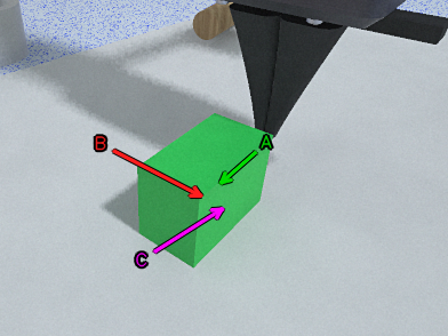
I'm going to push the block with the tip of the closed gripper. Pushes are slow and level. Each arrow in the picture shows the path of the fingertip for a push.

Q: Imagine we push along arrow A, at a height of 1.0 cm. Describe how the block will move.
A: It slides along with almost no turn.
